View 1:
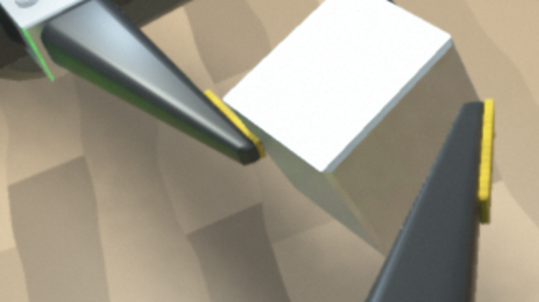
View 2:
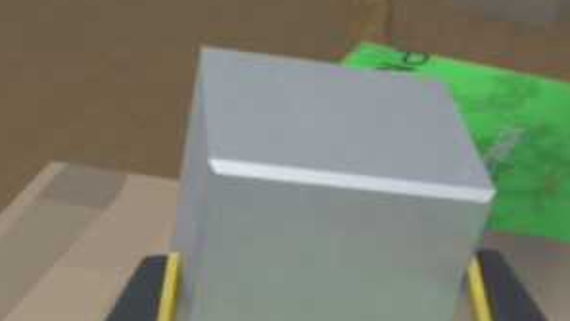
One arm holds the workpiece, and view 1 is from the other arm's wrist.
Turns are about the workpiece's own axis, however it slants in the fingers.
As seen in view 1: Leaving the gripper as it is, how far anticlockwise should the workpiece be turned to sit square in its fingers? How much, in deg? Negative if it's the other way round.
-12
